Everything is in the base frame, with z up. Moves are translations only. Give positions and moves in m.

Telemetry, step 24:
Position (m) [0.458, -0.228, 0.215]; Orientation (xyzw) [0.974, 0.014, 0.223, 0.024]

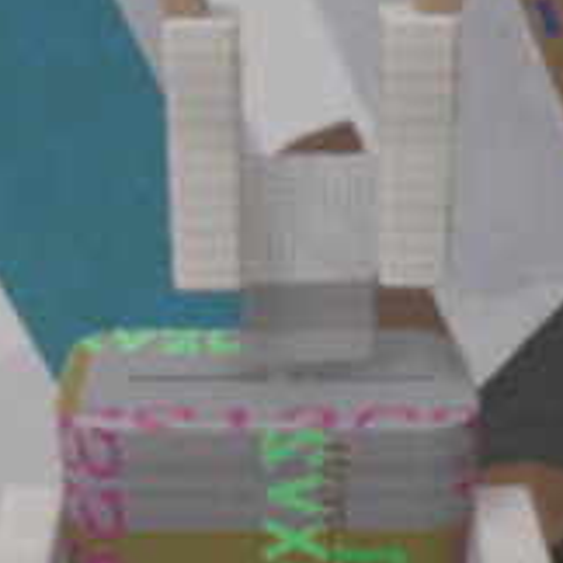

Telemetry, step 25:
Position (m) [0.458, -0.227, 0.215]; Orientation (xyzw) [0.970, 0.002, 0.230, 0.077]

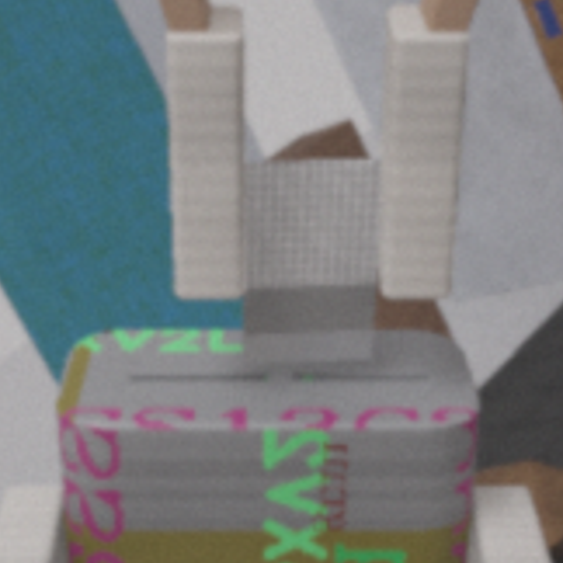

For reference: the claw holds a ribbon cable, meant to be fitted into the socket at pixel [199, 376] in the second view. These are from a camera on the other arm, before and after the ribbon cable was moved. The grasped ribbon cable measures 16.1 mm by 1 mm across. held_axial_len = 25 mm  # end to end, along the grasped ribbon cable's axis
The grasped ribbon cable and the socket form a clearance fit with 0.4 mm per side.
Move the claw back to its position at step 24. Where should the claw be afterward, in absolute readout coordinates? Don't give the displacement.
[0.458, -0.228, 0.215]
